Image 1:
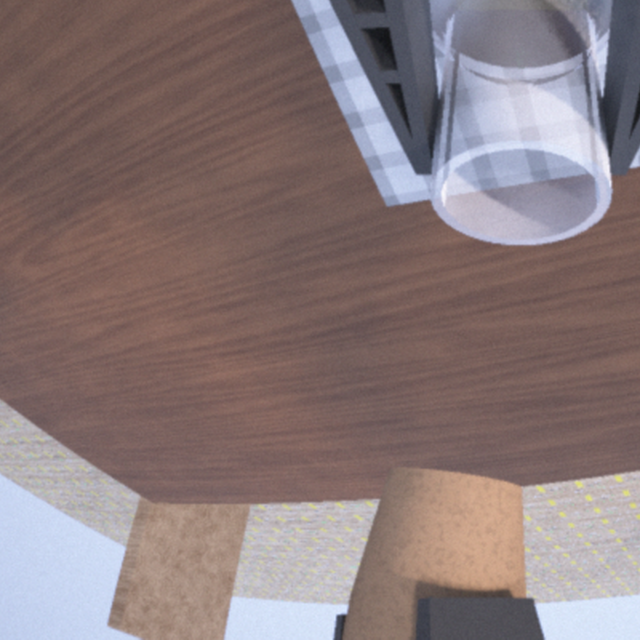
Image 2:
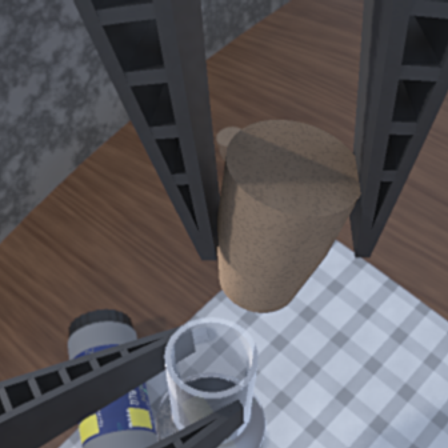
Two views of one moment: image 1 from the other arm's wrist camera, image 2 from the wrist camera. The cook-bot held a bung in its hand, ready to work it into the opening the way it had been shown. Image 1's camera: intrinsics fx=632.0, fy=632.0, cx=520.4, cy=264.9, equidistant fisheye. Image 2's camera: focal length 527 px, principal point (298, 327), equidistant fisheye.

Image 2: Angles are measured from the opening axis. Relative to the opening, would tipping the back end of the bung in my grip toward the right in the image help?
No
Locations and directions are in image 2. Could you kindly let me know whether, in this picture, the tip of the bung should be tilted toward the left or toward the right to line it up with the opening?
The tip should be tilted toward the right.
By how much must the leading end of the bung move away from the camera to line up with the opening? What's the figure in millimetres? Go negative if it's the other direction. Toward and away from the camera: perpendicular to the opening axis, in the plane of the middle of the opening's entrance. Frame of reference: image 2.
4.0
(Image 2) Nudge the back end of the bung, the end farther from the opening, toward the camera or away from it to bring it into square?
Away from it
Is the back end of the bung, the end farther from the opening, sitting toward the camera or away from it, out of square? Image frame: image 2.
Toward the camera
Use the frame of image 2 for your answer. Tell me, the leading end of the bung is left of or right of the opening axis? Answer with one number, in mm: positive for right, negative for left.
12.4
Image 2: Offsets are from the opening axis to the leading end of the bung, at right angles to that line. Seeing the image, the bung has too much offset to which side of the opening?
The right
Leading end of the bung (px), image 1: (455, 480)
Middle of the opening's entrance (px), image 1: (520, 198)
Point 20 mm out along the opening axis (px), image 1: (520, 300)
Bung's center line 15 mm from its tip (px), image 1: (443, 572)
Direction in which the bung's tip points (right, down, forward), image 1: [0.11, -0.89, 0.45]
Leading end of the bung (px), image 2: (258, 279)
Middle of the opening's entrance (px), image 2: (211, 356)
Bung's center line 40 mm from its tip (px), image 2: (294, 170)
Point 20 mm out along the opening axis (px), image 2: (212, 323)
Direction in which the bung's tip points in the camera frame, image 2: [-0.24, 0.49, 0.84]
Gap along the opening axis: 48.3 mm
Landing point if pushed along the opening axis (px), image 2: (246, 368)
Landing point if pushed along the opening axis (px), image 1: (466, 222)
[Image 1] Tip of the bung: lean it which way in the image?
Left
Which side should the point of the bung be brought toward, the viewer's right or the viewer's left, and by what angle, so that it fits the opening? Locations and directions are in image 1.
The viewer's left, 6°
